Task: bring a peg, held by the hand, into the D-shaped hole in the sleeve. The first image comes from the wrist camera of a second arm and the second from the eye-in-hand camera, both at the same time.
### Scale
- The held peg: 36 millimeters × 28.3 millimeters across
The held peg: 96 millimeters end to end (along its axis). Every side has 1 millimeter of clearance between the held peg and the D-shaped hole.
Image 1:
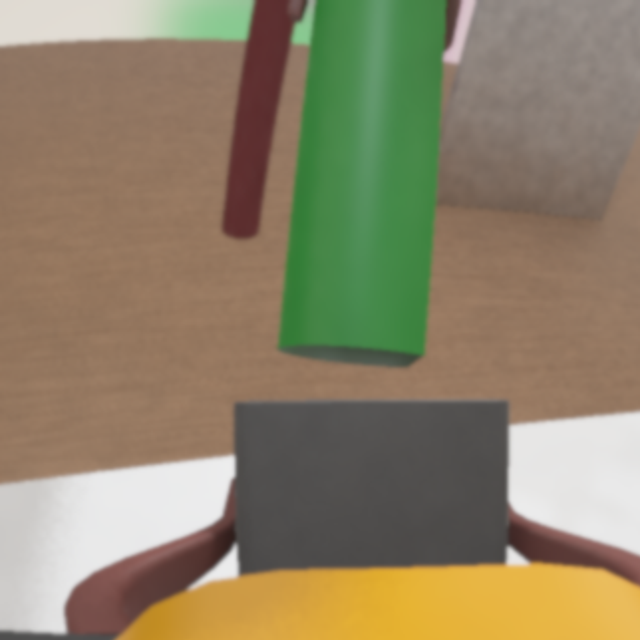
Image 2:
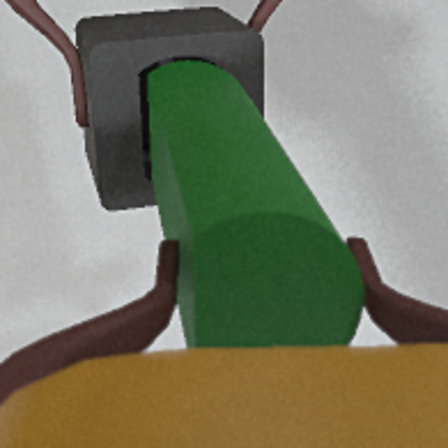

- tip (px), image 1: (365, 357)
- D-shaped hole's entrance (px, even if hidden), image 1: (364, 402)
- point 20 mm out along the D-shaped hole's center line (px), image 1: (363, 306)
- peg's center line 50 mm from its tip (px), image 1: (383, 132)
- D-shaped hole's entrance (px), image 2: (181, 122)
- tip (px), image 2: (187, 125)
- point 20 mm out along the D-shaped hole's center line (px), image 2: (197, 144)
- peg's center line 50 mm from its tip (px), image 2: (215, 199)
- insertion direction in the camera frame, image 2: [-0.23, -0.44, 0.87]
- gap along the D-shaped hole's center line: 9.1 mm
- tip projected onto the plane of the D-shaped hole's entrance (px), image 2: (180, 115)
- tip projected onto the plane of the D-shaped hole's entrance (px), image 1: (365, 401)
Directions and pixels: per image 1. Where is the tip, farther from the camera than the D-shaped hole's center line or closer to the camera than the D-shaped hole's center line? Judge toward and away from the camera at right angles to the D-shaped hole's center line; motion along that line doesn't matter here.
closer
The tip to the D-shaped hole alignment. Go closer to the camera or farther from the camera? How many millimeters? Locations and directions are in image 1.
farther, 1.8 mm
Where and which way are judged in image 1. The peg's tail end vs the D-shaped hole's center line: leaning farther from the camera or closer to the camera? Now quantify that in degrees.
farther, 1°
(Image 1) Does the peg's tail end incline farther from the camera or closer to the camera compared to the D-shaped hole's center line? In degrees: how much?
farther, 1°
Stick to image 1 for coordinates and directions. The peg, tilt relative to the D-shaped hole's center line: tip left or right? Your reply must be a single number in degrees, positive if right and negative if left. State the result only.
-6
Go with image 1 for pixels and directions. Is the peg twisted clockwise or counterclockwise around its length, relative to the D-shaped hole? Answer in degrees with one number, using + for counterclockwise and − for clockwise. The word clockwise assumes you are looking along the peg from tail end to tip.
-1
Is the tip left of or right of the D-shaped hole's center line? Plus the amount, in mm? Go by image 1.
right, 0.2 mm
